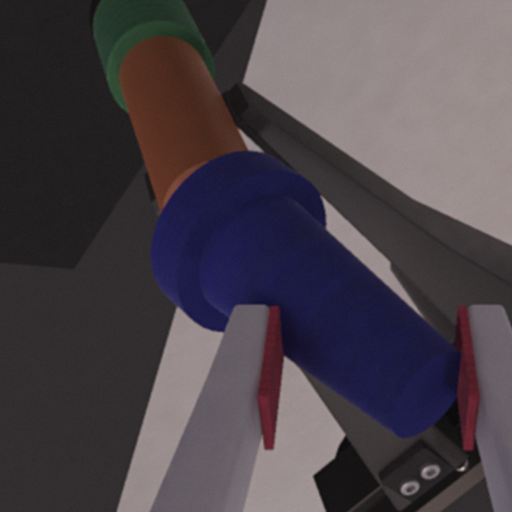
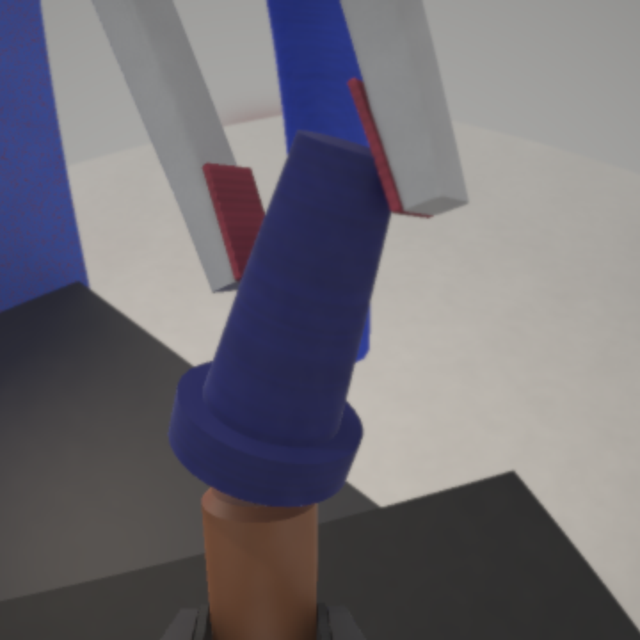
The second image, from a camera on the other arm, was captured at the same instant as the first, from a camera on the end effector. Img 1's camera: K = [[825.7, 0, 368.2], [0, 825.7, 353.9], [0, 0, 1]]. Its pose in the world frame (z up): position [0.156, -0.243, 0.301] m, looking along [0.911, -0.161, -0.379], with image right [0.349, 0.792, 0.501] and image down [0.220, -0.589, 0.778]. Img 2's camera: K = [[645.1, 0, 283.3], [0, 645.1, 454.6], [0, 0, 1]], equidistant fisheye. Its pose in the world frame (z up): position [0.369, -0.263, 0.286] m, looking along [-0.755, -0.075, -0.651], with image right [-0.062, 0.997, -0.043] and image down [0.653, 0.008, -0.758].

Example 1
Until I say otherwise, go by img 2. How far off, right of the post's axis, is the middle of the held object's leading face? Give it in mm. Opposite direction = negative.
0
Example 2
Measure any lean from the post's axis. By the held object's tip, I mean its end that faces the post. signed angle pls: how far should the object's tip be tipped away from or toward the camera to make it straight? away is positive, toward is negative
-15°
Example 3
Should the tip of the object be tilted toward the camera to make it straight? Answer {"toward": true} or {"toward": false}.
{"toward": true}
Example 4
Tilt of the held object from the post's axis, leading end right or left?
left
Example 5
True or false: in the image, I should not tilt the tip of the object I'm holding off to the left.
True
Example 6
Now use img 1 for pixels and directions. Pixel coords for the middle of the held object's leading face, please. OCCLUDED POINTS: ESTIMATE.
(228, 232)
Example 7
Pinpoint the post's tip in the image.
(219, 213)
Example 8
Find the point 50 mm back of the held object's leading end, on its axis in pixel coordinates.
(413, 381)
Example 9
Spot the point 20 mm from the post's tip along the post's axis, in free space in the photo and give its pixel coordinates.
(244, 274)
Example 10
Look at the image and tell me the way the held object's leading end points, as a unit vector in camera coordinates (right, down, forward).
[-0.66, -0.54, 0.53]
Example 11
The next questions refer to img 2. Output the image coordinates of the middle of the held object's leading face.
(259, 447)
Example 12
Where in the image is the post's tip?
(258, 487)
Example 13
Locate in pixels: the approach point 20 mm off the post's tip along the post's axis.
(255, 379)
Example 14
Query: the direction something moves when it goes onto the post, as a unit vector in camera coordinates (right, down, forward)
[0.02, 0.94, 0.34]
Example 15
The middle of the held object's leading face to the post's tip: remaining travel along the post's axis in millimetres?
7 mm
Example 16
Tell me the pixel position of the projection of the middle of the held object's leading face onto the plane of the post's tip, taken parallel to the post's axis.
(260, 486)
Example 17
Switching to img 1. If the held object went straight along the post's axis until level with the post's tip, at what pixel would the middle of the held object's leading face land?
(219, 211)
